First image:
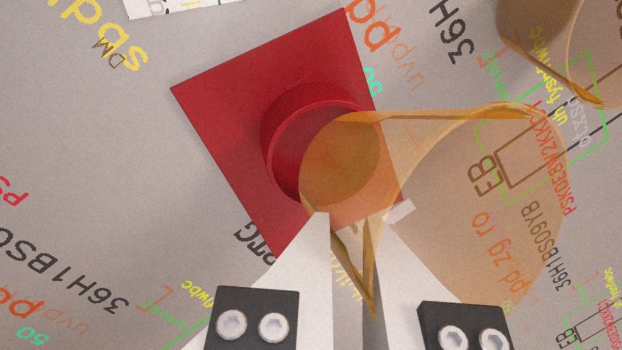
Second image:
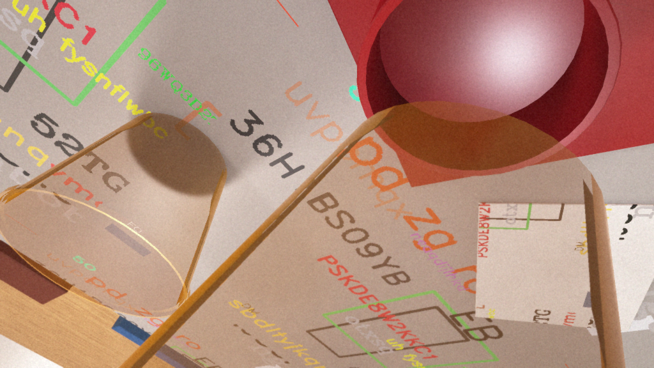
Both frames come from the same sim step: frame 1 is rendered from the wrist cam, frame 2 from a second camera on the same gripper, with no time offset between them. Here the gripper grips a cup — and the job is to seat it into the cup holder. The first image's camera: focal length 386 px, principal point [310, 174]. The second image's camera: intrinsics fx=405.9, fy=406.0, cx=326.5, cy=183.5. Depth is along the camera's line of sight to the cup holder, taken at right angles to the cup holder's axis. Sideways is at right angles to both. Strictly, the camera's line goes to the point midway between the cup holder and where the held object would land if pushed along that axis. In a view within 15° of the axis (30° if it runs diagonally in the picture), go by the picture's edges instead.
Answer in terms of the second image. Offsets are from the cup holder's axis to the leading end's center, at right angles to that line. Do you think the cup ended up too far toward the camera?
No
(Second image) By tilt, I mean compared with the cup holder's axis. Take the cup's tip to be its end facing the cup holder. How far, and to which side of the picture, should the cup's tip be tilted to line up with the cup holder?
16.1° to the left
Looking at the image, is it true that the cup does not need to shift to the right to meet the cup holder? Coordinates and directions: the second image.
No
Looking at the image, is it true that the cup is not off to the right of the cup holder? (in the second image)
Yes
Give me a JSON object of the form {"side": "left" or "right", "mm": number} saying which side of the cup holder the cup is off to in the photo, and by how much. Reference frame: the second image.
{"side": "left", "mm": 4}
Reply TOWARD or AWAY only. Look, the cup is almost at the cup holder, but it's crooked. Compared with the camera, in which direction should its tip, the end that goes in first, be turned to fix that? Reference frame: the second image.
AWAY
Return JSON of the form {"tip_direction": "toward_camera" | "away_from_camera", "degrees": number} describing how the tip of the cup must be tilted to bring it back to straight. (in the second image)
{"tip_direction": "away_from_camera", "degrees": 7.6}
